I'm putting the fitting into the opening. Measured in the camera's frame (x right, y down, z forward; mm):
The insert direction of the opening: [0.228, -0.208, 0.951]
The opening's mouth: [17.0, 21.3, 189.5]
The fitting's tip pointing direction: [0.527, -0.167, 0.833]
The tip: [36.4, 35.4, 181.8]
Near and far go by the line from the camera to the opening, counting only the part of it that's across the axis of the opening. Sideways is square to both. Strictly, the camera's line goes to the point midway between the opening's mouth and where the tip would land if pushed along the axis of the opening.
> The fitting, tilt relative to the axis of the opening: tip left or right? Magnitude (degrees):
right, 18.4 deg
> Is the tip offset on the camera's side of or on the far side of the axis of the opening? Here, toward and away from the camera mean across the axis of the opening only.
far side
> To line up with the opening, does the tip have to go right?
no
